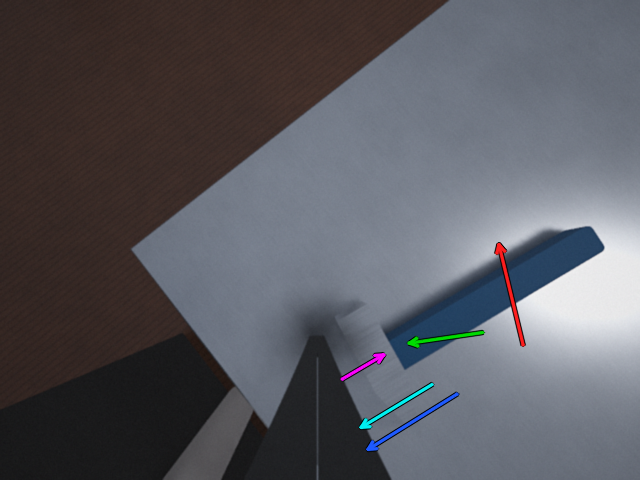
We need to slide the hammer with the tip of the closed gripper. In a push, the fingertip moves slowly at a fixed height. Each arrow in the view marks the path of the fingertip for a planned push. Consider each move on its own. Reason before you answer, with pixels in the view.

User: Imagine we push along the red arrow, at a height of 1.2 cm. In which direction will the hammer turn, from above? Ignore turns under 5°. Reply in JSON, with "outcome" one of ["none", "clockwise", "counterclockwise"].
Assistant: Center of mass: (389, 351)
Path: (523, 345) to (498, 244)
Looking along the push, its line passes 10.7 cm right of the center of mass.
Pushing on the right turns it counterclockwise.
Answer: {"outcome": "counterclockwise"}

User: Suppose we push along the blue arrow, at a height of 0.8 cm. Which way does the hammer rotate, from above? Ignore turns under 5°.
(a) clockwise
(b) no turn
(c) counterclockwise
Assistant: Center of mass: (389, 351)
Path: (457, 394) to (368, 449)
Looking along the push, its line passes 5.7 cm left of the center of mass.
Pushing on the left turns it clockwise.
Answer: a

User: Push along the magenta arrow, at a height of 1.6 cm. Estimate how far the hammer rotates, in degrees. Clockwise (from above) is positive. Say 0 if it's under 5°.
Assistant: Center of mass: (389, 351)
Path: (342, 379) to (383, 354)
Looking along the push, its line passes 0.1 cm left of the center of mass.
That leaves almost no lever to turn it.
Answer: 0
